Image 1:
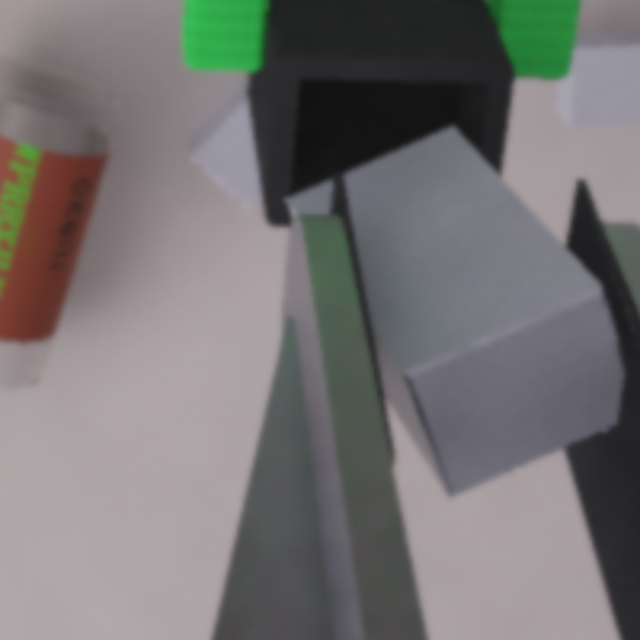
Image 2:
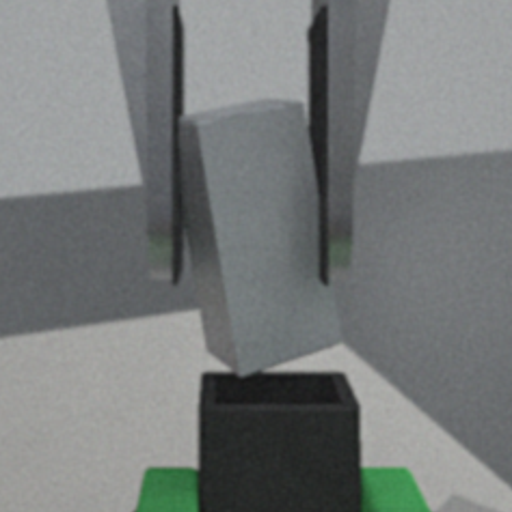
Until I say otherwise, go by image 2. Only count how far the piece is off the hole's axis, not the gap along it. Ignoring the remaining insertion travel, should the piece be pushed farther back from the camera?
No.
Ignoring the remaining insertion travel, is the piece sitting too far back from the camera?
Yes.
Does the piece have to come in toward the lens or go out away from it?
in
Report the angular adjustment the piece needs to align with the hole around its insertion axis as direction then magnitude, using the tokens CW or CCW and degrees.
CW 23.0
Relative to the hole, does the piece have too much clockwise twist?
No.
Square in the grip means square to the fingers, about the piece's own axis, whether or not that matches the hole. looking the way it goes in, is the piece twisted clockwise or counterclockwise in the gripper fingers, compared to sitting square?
counterclockwise
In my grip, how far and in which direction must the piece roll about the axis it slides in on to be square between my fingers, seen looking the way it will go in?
23.4° clockwise
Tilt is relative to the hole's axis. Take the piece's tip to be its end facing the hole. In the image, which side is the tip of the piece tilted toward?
Right
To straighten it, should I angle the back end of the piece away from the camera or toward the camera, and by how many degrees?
Away from the camera, 6.4 degrees
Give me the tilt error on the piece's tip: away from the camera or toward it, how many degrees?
Away from the camera, 6.4°
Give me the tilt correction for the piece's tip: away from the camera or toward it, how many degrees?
Toward the camera, 6.4°
